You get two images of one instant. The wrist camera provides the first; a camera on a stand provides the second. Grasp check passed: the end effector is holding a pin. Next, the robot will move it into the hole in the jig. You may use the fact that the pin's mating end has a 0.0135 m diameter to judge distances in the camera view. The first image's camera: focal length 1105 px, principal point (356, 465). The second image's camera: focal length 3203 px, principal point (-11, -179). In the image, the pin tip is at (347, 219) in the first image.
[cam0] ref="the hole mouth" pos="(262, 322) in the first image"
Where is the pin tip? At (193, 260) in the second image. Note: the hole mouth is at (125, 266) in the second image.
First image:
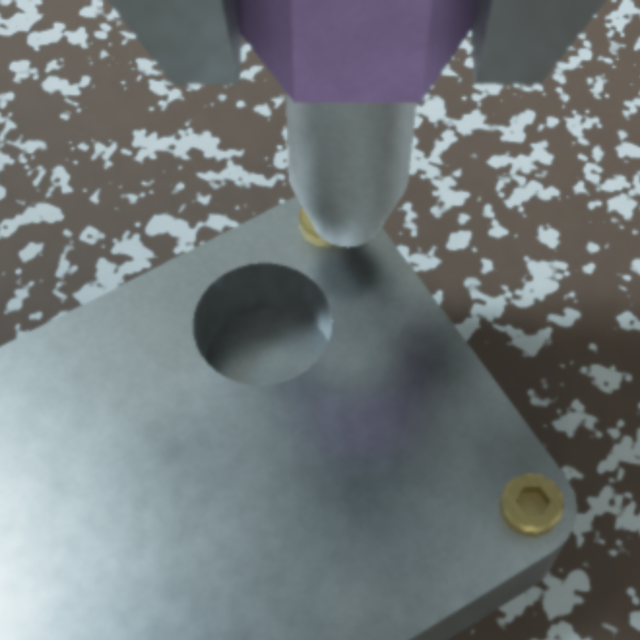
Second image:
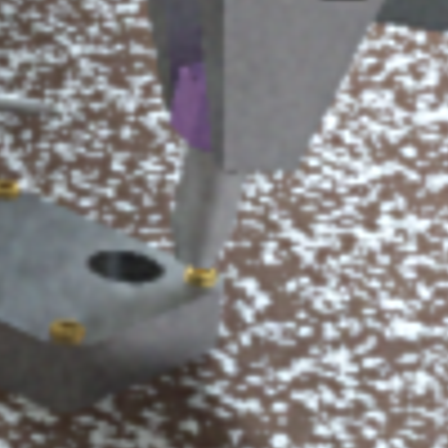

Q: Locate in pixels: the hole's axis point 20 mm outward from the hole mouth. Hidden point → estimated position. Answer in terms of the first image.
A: (246, 226)

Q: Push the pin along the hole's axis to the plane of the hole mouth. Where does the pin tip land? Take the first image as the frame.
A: (347, 245)

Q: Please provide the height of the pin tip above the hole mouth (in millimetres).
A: 5.7 mm

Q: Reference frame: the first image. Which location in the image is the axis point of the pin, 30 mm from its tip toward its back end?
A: (354, 11)

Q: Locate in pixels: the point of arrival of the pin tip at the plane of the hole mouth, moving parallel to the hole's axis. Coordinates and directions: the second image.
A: (190, 285)

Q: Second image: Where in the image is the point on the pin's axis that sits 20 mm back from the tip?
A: (214, 173)

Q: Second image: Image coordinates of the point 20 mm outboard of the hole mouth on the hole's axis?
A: (136, 178)

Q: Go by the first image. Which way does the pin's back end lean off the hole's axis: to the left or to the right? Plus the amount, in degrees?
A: right, 2°

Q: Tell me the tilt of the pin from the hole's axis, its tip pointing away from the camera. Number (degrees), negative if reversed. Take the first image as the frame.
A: -5

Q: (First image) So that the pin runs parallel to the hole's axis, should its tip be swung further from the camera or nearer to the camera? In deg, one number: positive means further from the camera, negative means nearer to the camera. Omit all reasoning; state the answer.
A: 5

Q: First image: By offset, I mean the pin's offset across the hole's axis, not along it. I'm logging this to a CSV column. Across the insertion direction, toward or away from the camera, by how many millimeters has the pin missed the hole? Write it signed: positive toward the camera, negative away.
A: -9.8

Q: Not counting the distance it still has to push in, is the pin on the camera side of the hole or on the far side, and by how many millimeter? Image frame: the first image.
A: On the far side, 9.8 mm.

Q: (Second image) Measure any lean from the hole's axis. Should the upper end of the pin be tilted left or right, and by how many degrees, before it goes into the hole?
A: Left, 5 degrees

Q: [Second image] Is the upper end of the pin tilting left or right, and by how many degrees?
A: Right, 5 degrees
